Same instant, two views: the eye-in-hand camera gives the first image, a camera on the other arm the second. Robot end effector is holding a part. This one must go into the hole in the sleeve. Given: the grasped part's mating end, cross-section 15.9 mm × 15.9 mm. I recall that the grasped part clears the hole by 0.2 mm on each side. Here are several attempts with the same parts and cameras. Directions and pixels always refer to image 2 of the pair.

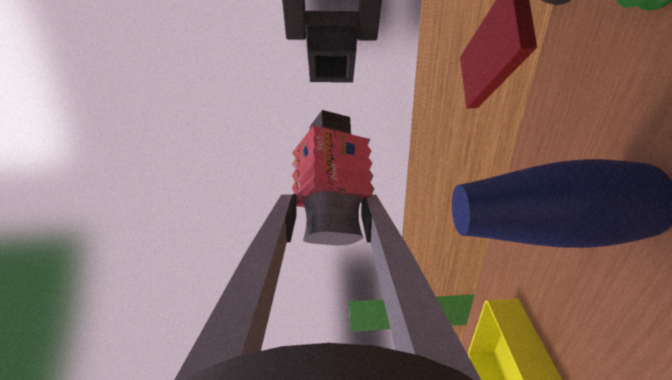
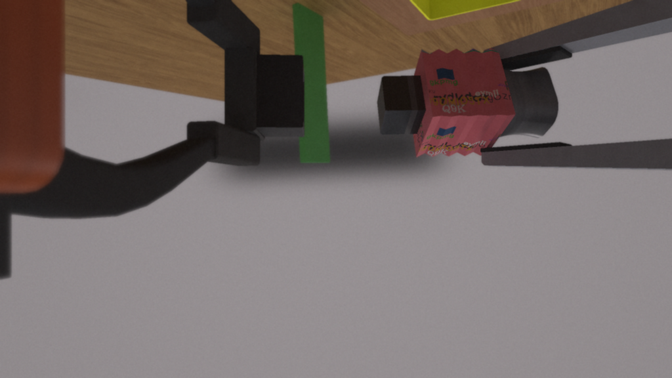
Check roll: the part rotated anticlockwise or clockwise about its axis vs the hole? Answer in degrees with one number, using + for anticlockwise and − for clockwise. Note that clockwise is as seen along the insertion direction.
-25

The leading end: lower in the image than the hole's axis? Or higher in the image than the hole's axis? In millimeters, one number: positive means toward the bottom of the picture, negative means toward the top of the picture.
2.2

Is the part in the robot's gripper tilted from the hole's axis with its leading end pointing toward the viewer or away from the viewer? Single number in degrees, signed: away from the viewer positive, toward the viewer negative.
0

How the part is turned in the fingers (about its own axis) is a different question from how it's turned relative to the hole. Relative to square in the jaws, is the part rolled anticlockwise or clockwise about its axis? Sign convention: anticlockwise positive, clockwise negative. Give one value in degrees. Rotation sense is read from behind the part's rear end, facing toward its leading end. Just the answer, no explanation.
-25

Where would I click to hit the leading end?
(380, 106)

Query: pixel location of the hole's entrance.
(303, 99)

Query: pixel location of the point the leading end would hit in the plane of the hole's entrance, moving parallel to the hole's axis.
(304, 105)

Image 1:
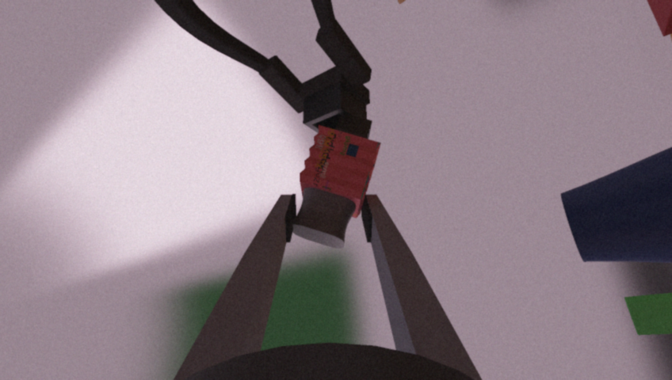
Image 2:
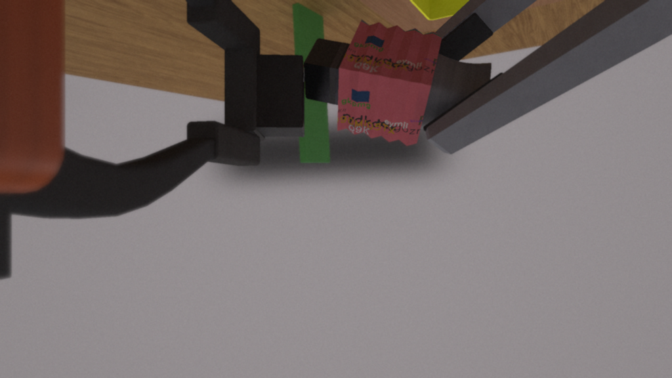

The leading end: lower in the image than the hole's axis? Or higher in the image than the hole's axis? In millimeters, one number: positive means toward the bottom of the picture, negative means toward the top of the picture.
-11.1

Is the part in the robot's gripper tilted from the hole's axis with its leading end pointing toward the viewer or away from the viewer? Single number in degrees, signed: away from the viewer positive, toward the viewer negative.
15

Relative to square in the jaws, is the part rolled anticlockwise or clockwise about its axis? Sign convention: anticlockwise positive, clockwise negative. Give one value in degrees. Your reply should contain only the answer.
0

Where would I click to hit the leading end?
(311, 68)

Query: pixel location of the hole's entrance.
(303, 99)

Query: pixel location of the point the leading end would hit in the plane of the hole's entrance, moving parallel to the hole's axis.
(303, 68)
